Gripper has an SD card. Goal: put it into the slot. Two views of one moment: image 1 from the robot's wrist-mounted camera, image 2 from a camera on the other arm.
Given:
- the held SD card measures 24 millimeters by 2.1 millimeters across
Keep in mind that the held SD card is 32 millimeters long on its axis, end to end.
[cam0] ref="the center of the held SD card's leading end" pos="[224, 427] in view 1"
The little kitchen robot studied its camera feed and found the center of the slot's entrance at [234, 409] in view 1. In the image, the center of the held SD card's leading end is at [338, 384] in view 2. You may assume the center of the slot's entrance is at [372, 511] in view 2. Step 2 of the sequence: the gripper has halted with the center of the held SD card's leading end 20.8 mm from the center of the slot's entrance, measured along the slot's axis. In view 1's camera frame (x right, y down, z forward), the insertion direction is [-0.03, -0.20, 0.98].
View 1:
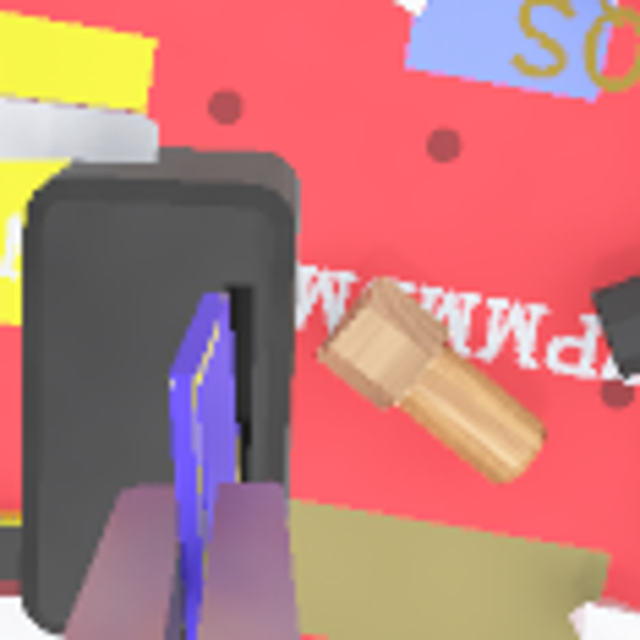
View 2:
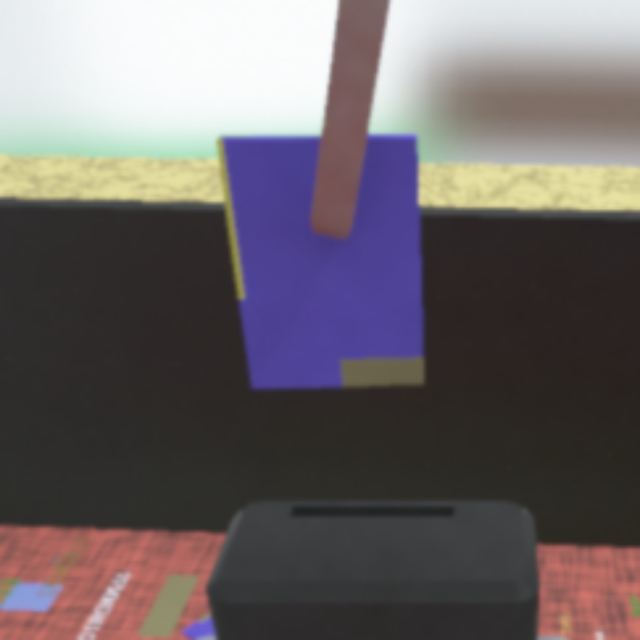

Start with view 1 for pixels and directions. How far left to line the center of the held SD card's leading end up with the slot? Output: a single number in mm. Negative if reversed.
+0.3

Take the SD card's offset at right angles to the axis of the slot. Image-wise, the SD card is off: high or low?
High

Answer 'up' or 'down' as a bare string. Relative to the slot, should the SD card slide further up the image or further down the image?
down
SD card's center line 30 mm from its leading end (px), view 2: [319, 154]
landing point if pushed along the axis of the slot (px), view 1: [236, 376]
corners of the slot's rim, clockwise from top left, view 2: [292, 506], [453, 506], [453, 517], [289, 517]

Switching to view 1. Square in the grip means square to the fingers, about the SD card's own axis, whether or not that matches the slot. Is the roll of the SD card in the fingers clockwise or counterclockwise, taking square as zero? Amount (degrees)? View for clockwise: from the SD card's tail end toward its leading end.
0 degrees
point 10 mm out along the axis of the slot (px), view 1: [229, 434]
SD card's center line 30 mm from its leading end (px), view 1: [196, 530]
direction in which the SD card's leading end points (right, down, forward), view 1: [-0.01, -0.21, 0.98]
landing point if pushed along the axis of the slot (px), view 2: [350, 511]

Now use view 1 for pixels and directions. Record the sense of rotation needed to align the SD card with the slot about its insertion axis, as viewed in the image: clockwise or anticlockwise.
clockwise

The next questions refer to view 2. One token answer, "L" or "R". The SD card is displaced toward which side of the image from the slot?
L

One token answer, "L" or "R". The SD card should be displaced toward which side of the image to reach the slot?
R
